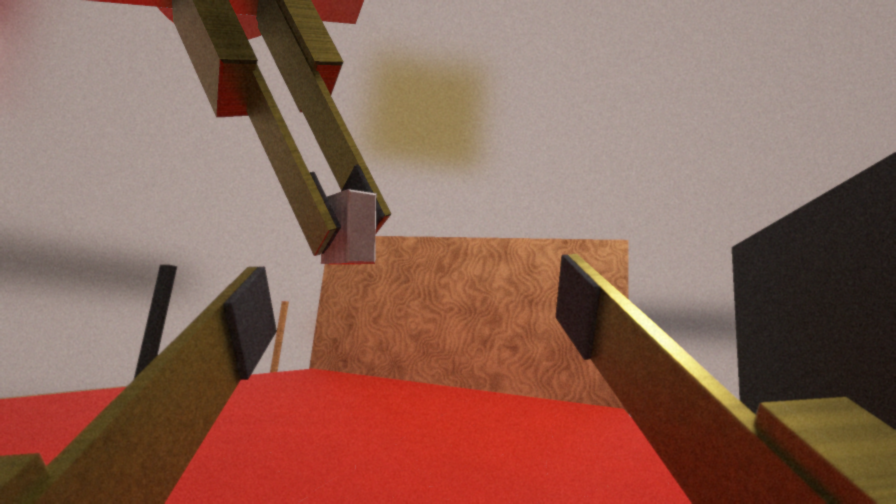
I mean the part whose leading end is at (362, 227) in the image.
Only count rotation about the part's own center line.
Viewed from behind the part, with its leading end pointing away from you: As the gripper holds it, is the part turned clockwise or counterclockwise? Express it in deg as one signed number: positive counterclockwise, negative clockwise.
+18
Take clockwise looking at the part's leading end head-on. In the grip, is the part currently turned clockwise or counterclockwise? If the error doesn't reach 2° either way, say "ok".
Clockwise
